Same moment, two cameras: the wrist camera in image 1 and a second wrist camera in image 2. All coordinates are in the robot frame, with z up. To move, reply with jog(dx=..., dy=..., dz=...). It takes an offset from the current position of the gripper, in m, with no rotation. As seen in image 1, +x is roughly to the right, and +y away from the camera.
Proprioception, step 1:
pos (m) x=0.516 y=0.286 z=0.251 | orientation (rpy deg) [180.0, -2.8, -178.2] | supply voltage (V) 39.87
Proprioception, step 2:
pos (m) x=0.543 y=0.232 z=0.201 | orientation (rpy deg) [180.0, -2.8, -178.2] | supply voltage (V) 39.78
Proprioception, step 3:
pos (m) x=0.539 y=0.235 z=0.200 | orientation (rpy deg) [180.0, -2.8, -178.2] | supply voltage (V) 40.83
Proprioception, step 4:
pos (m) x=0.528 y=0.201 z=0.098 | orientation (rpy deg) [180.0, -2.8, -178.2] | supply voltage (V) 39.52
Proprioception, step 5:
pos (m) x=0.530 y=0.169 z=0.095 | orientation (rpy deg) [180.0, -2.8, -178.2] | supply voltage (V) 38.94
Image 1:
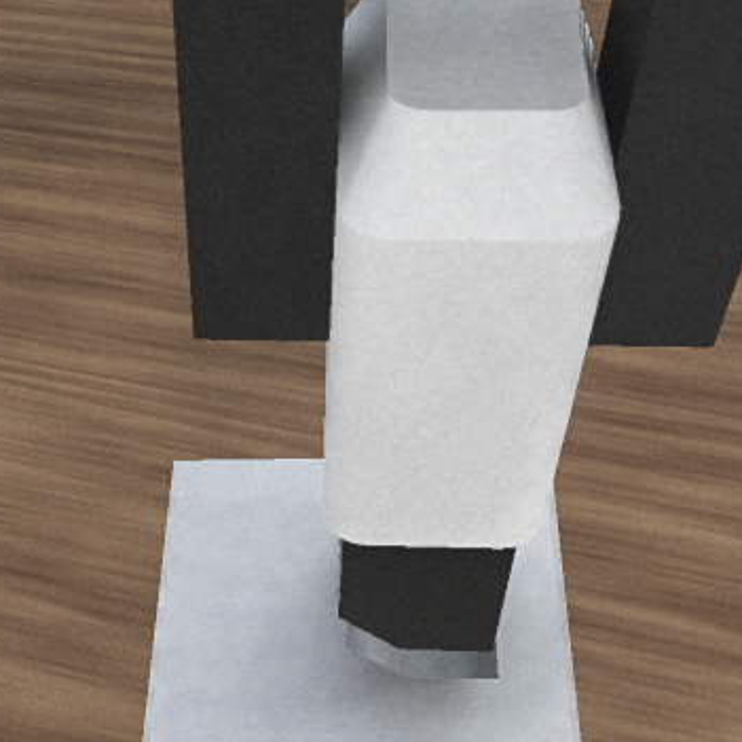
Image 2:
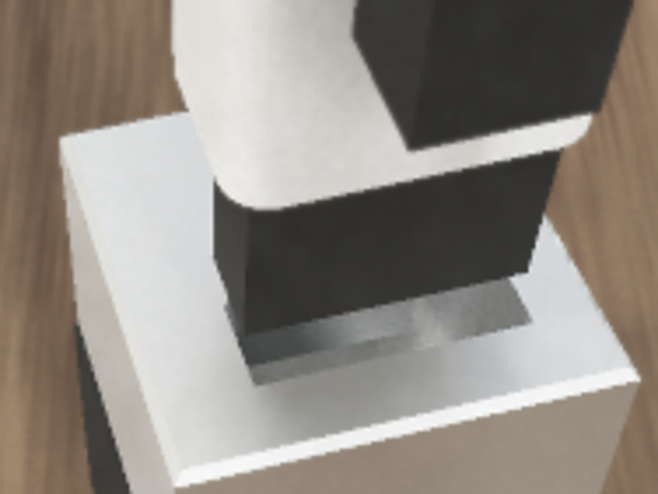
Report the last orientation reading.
[180.0, -2.8, -178.2]
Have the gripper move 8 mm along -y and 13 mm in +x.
jog(dx=0.013, dy=-0.008, dz=0.000)
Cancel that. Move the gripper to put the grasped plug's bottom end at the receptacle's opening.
jog(dx=0.001, dy=0.001, dz=-0.005)
